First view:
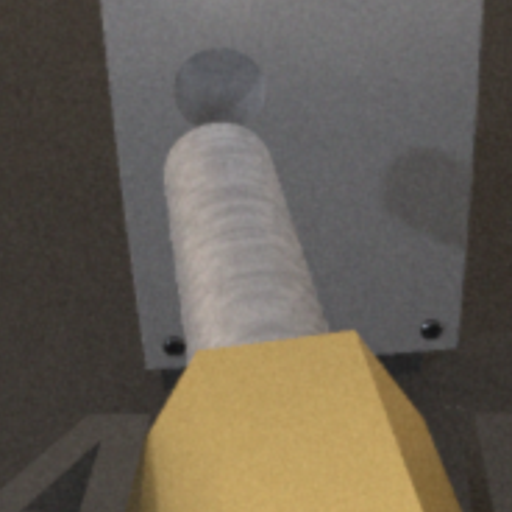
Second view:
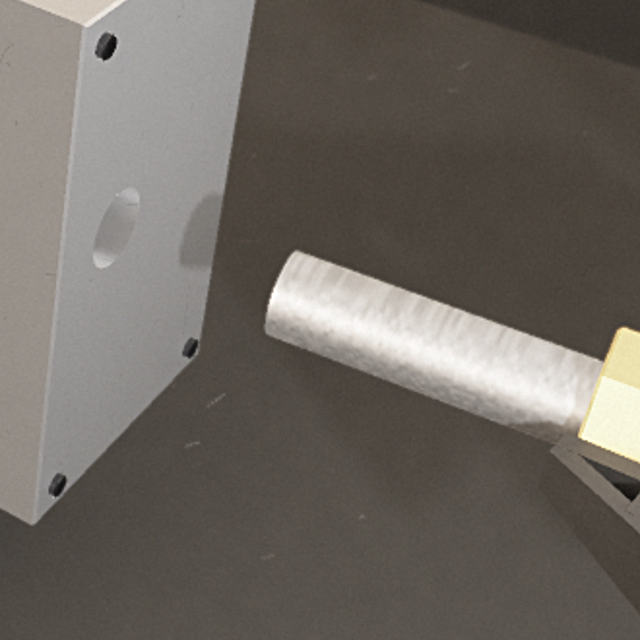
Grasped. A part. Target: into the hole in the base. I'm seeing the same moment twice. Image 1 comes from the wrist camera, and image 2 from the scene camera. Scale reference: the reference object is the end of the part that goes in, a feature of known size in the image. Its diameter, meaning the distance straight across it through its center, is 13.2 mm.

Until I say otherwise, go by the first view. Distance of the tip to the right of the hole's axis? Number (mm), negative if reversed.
-0.3

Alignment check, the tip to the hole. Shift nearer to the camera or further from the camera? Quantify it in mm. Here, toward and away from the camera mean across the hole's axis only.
further, 1.8 mm

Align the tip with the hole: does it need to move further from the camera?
yes

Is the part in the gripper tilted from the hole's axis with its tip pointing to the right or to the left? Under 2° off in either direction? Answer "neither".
left

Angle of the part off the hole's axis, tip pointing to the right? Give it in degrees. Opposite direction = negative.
-6

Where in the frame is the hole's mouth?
(219,90)

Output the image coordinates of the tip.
(218,172)

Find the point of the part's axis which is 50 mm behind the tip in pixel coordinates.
(288,471)

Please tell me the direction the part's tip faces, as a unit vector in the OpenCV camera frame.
[-0.19, -0.50, 0.84]

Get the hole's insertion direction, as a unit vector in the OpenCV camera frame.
[-0.09, -0.51, 0.86]

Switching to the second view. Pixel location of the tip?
(282,292)

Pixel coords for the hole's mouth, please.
(116,227)

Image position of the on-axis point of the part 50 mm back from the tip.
(620,418)

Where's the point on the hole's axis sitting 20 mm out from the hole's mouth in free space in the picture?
(229,278)

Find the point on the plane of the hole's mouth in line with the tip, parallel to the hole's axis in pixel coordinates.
(117,219)

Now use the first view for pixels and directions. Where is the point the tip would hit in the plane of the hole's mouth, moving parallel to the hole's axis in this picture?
(217,79)
